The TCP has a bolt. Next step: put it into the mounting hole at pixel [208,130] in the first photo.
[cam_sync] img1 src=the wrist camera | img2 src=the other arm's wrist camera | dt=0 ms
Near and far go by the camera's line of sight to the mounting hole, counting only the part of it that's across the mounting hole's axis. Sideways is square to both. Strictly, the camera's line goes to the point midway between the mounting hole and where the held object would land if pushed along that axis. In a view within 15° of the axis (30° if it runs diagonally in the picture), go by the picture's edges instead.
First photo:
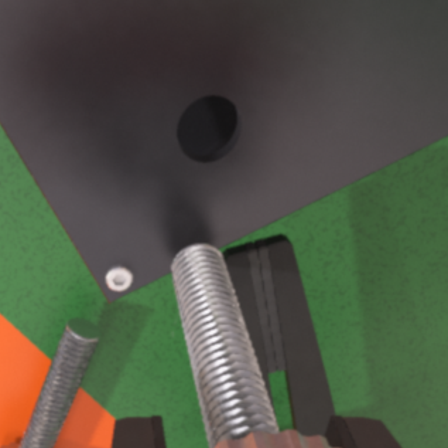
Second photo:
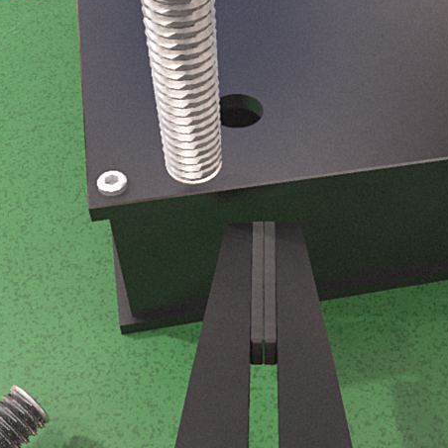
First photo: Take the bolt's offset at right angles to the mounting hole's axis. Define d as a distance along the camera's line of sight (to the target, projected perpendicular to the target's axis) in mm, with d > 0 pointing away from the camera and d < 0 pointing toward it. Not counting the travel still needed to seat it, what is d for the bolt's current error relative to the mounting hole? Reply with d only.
24.4

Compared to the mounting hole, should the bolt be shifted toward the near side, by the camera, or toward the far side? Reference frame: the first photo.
Toward the near side, 24.4 mm.

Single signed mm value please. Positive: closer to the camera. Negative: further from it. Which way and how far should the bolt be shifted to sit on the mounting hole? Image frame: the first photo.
24.4

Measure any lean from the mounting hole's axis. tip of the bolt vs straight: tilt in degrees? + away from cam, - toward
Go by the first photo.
-4.6°

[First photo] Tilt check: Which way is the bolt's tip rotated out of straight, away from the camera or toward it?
The tip is rotated 4.6° toward the camera.

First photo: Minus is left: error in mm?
-11.4 mm

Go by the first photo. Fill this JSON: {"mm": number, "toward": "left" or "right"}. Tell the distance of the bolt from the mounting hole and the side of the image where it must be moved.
{"mm": 11.4, "toward": "right"}

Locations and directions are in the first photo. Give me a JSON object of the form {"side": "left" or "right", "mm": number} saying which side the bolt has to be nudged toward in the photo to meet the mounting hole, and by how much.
{"side": "right", "mm": 11.4}
